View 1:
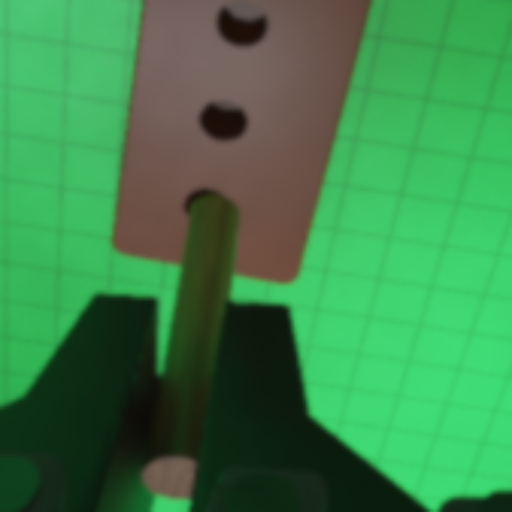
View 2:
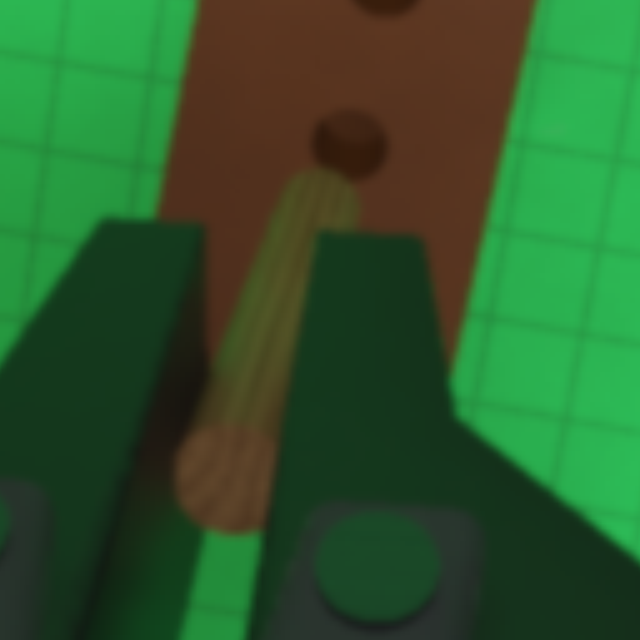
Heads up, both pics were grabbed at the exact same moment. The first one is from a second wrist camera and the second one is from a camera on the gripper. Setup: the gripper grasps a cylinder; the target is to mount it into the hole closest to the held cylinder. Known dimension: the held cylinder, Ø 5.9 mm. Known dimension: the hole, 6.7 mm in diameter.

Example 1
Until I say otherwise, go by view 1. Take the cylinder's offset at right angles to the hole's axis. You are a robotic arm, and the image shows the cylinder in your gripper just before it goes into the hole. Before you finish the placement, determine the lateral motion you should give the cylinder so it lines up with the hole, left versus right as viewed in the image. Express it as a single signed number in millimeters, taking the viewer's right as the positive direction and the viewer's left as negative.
-1.3 mm
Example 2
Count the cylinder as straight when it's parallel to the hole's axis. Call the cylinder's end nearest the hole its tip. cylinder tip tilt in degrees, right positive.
-2
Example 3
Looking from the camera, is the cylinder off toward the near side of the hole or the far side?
Far side
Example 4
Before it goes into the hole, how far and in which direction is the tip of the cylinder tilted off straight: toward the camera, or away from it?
2° toward the camera
